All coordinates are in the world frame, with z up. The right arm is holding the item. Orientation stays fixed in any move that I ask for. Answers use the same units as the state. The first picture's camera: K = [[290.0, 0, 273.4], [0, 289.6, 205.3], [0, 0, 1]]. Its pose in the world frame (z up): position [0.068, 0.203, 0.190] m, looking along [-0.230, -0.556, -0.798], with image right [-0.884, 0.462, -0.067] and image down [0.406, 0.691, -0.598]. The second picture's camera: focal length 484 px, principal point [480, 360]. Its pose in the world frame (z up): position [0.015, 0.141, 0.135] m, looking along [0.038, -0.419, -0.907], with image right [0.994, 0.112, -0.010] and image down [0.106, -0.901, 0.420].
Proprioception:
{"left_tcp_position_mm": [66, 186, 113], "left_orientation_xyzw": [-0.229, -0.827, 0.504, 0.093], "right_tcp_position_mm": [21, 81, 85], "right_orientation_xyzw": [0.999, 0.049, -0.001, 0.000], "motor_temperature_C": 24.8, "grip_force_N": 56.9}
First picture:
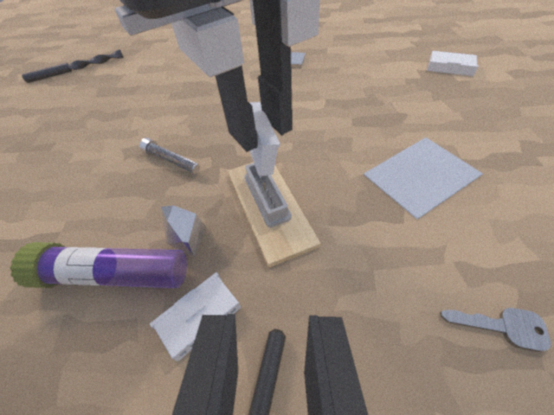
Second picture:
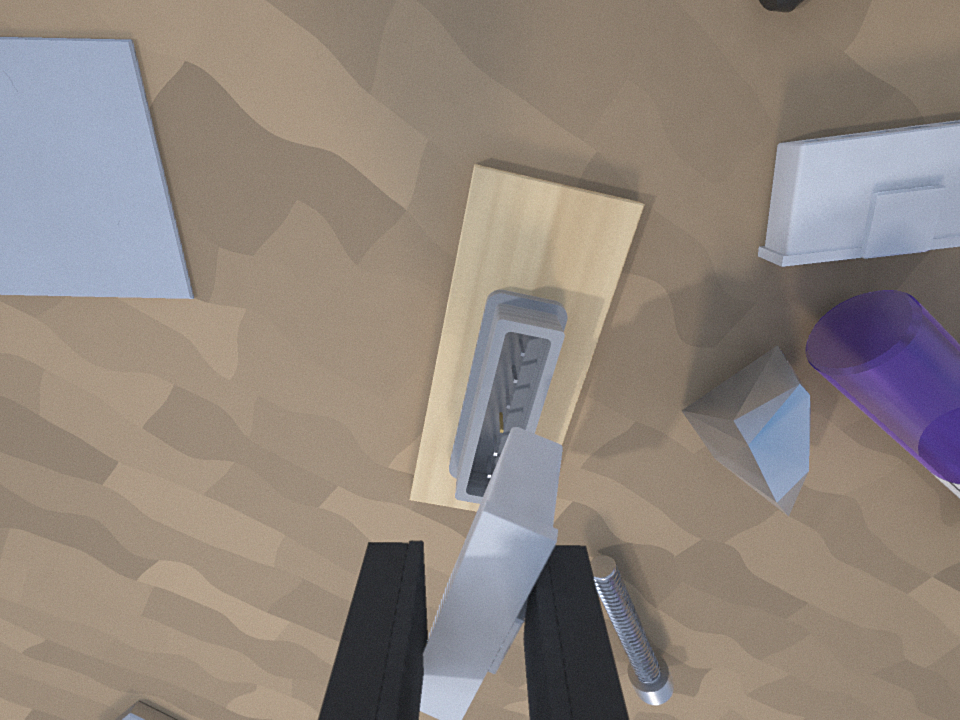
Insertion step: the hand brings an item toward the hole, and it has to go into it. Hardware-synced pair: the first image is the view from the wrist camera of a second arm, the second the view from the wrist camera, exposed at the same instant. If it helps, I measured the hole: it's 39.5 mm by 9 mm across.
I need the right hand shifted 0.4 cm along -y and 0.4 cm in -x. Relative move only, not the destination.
[-4, -4, 0]

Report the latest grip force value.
56.9 N

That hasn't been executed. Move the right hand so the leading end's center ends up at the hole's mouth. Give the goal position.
[22, 89, 65]
